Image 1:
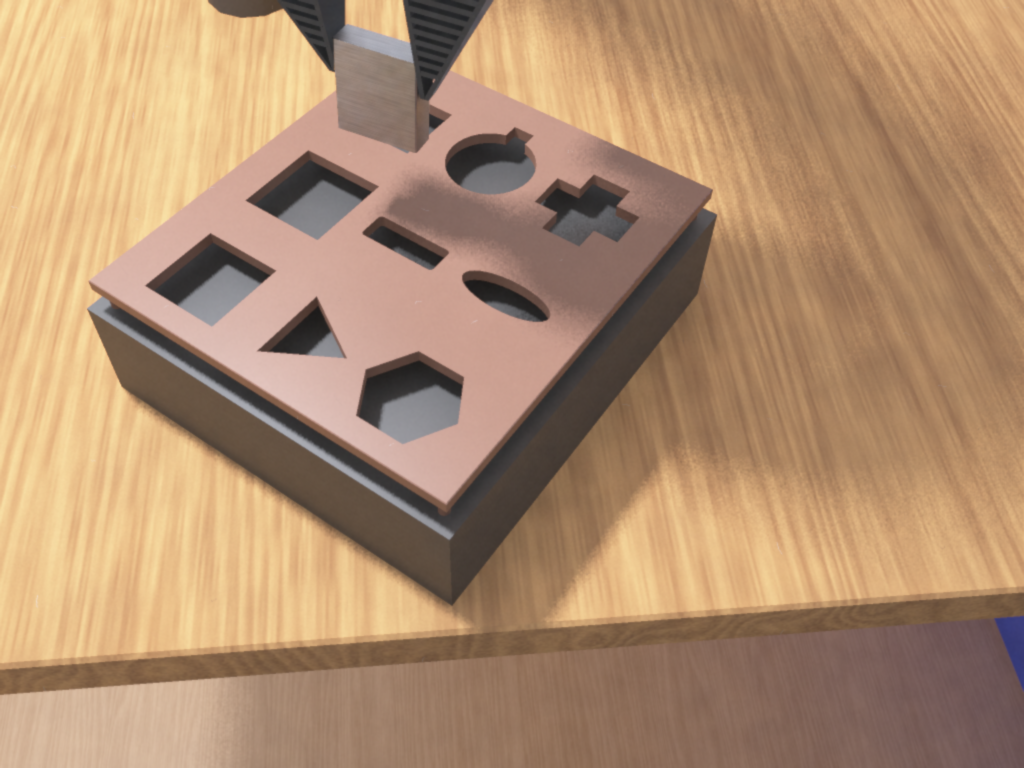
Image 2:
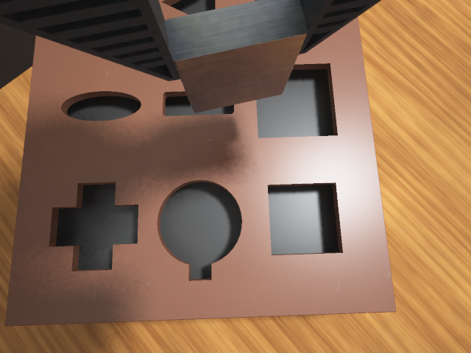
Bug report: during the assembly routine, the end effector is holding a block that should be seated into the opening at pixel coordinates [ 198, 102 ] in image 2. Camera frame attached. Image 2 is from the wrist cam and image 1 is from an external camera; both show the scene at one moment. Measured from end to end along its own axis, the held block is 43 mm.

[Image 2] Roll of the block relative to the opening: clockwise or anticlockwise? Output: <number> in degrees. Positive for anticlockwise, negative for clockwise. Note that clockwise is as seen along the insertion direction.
11
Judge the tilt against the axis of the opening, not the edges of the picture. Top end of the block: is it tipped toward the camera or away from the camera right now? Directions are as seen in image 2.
toward
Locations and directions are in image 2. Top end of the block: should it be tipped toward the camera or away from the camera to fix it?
away
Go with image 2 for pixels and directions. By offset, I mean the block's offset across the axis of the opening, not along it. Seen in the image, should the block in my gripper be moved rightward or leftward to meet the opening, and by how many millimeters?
Leftward, 18.6 mm
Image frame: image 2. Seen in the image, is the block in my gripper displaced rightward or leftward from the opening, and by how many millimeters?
Rightward, 18.6 mm
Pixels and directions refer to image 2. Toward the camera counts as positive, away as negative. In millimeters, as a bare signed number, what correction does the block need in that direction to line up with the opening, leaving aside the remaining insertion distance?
-17.0
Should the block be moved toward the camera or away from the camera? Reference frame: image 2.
away from the camera
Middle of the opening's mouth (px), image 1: (405, 242)
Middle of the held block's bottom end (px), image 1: (383, 132)
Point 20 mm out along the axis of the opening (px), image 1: (403, 209)
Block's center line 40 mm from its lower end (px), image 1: (381, 50)
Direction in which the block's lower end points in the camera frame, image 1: [-0.07, 0.66, 0.75]
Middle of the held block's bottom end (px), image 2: (235, 89)
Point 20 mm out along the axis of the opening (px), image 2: (193, 85)
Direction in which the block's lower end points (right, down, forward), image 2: [0.00, 0.12, 0.99]
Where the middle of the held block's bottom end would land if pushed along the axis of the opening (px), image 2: (235, 126)
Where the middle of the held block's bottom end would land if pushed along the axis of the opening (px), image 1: (390, 205)
